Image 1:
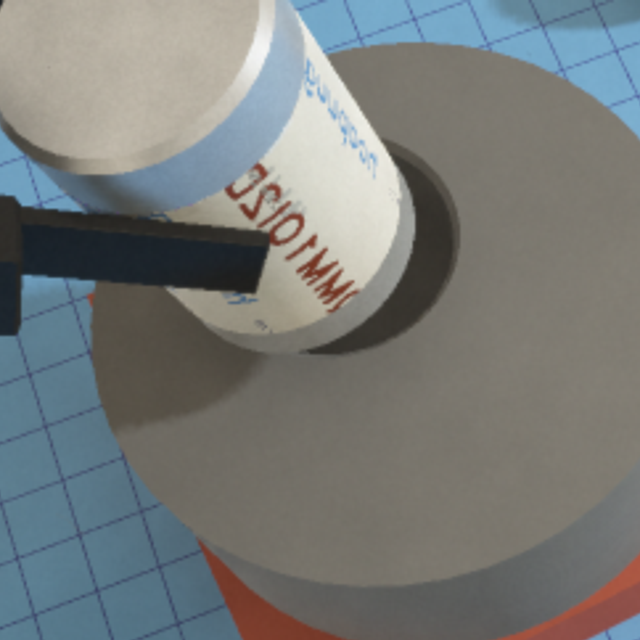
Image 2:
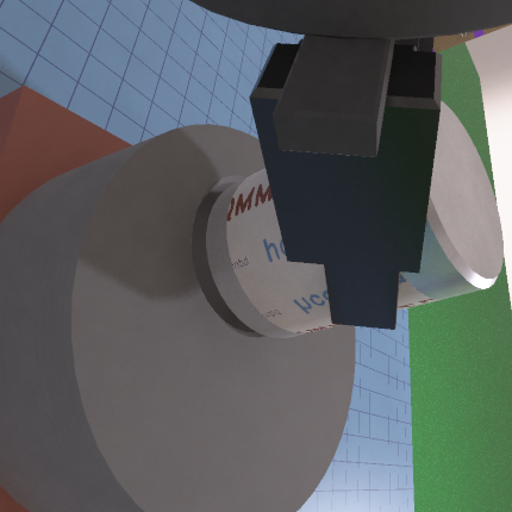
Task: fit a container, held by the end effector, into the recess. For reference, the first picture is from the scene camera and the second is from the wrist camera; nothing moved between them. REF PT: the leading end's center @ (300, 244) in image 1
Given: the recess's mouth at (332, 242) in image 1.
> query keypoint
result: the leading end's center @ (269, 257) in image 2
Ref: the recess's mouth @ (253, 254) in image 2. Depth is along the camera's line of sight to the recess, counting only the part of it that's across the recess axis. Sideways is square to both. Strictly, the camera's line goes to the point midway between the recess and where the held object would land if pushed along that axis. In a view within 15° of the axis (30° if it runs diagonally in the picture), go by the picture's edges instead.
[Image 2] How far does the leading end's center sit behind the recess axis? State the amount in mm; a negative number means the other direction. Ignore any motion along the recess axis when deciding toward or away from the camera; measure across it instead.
-8.9

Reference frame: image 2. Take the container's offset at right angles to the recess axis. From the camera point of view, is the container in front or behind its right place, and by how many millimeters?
In front, 8.9 mm

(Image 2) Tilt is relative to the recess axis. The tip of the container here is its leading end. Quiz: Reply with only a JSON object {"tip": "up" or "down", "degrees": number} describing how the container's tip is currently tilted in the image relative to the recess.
{"tip": "down", "degrees": 6}

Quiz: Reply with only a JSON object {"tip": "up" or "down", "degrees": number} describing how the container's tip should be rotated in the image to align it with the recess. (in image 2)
{"tip": "up", "degrees": 6}

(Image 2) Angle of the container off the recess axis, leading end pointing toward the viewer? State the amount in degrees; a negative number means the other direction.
-6
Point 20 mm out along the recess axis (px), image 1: (309, 195)
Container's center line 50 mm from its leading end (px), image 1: (193, 115)
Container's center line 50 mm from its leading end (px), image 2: (386, 214)
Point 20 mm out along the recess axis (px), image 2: (297, 244)
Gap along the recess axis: 13.4 mm
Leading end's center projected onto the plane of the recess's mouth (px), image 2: (240, 264)
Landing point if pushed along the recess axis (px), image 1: (316, 274)
